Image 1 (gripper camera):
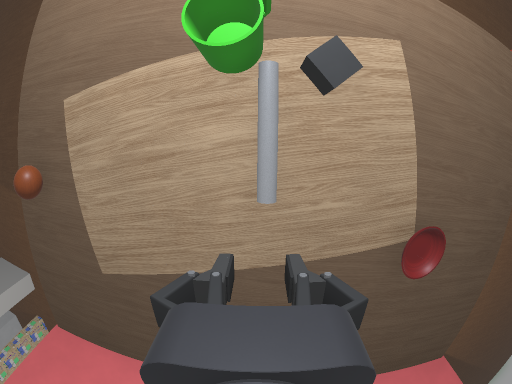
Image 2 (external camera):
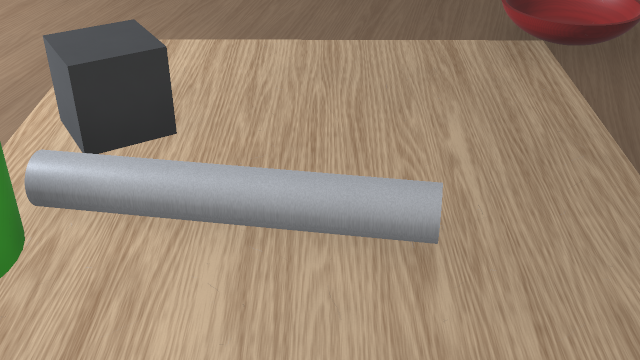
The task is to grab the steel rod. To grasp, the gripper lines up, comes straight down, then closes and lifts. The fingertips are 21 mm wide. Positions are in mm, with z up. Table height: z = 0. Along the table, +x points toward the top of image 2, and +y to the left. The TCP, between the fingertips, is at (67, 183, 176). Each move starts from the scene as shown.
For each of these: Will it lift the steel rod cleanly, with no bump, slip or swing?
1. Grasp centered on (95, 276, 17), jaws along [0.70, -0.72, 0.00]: No.
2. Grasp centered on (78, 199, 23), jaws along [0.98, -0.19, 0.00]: No.
